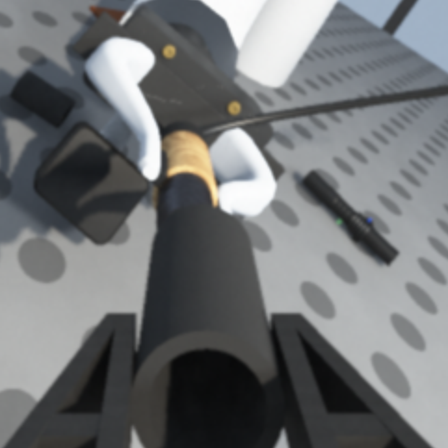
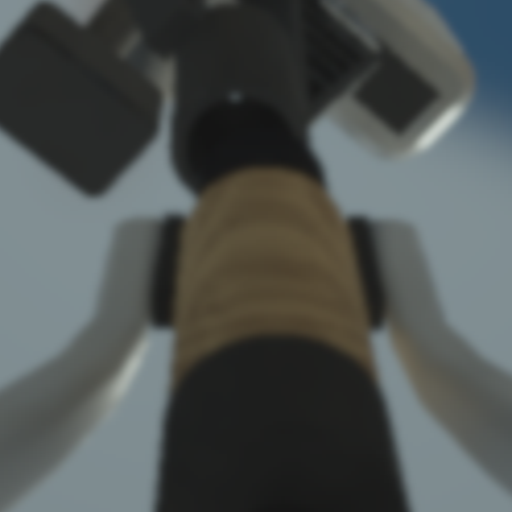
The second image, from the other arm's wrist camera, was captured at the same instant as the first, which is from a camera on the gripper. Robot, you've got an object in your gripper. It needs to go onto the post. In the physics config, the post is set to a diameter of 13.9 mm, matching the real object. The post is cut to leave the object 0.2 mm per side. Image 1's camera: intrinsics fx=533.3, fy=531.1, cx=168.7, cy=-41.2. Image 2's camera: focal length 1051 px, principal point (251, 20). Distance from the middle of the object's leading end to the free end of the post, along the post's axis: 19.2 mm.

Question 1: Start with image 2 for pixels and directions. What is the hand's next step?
Move the object 2.4 mm right and 5.5 mm to the near side. Then guide it straight on.
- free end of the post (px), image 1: (187, 230)
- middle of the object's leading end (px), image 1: (201, 253)
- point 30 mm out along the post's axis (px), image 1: (193, 325)
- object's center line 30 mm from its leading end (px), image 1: (206, 385)
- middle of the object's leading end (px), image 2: (240, 148)
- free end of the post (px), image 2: (261, 173)
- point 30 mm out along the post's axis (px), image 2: (255, 78)
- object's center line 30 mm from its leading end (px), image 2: (233, 64)
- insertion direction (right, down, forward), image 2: [0.02, 0.29, -0.96]
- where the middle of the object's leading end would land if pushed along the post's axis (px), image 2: (241, 219)
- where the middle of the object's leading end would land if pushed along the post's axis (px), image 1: (196, 204)
